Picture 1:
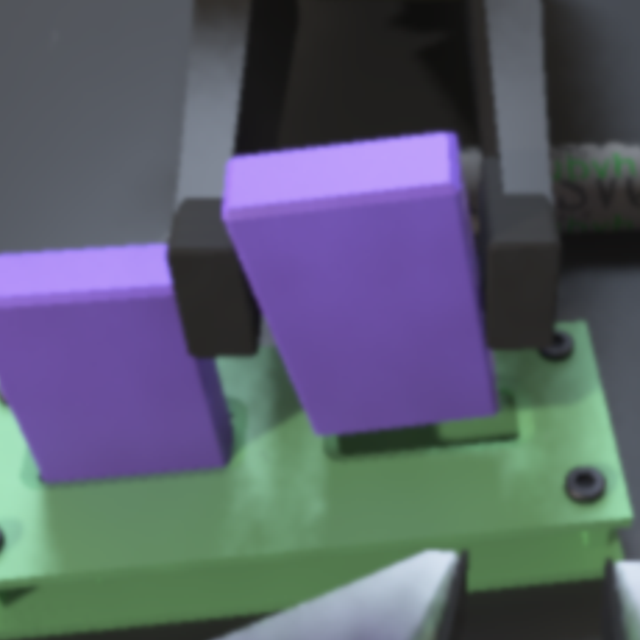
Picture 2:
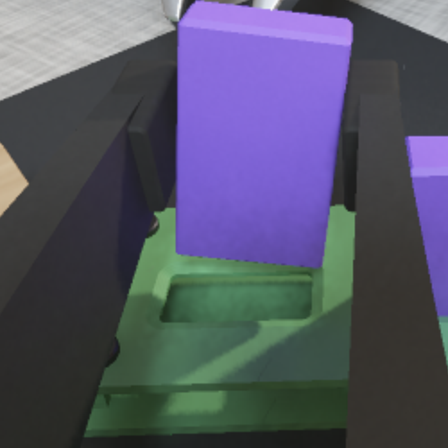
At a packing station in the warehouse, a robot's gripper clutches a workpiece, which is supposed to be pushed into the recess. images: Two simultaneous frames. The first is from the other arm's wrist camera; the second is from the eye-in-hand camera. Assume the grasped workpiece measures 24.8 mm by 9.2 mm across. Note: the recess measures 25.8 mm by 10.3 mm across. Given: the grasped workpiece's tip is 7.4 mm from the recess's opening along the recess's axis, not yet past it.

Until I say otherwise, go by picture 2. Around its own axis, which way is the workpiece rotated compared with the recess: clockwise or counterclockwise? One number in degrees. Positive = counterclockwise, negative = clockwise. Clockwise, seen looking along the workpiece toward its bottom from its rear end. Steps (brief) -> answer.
Across its bottom, its midline runs from (186, 240) to (318, 253)
Matched to the recess, that would run from (185, 242) to (318, 251)
So it's rolled about 3° clockwise
Answer: -3
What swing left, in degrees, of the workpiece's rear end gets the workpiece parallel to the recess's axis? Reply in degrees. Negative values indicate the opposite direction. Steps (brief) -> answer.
Bottom at (252, 246)
30 mm back along its center line: (264, 95)
If it were straight, that would be at (238, 107)
The difference has a component of 27.0 px right
At about 6.64 px/mm, that's 27.0 / 6.64 = 4.1 mm
Its rear end leans asin(4.1 / 30) = 8° that way, so its bottom points left
Answer: 8
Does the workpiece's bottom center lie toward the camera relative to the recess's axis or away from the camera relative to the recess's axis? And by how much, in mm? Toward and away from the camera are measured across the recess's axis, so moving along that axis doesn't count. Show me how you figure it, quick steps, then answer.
Picture 2: bottom at (252, 246), recess at (238, 292)
Picture 1: bottom at (407, 401), recess at (427, 416)
Let g be the gap along the axis, d the offset away from picture 2's camera, and s the offset to the right in picture 2
s ≈ 3.4 mm
In picture 2 it looks 6.9 mm out along the axis: 0.64 g + 0.77 d - 0.02 s = 6.9
In picture 1 it looks 2.3 mm out along the axis: 0.66 g - 0.73 d - 0.17 s = 2.3
Solving: g = 7.5 mm, d = 2.8 mm
Answer: Away, 2.8 mm
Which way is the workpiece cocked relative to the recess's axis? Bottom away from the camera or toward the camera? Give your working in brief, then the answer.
Bottom at (252, 246)
30 mm back along its center line: (264, 95)
If it were straight, that would be at (238, 107)
The difference has a component of 10.6 px away from the camera
At about 3.74 px/mm, that's 10.6 / 3.74 = 2.8 mm
Its rear end leans asin(2.8 / 30) = 5° that way, so its bottom points toward the camera
Answer: Toward
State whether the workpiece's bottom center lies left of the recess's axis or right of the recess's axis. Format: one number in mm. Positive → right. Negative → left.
3.4
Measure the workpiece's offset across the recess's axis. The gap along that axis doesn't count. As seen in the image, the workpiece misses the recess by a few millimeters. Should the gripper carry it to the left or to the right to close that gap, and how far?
To the left, 3.4 mm
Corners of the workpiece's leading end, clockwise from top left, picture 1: (323, 388), (489, 369), (493, 413), (322, 433)
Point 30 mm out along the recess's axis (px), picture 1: (416, 255)
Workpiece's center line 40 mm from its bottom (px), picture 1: (345, 190)
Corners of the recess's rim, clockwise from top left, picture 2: (170, 270), (312, 267), (310, 315), (156, 319)
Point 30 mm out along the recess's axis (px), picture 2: (221, 160)
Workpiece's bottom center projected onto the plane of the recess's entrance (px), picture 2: (255, 275)
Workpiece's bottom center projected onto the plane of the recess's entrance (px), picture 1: (410, 436)
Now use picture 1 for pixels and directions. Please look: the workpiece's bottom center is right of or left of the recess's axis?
Left
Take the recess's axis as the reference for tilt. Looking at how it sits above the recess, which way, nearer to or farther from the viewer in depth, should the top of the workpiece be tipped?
Away from the viewer
